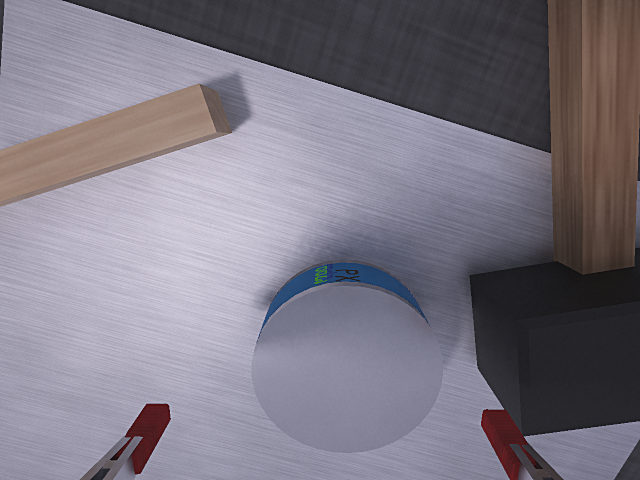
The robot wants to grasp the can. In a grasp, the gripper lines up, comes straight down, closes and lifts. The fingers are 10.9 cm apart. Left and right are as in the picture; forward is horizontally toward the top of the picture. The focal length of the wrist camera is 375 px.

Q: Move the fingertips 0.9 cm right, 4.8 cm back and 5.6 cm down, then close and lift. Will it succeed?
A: No.
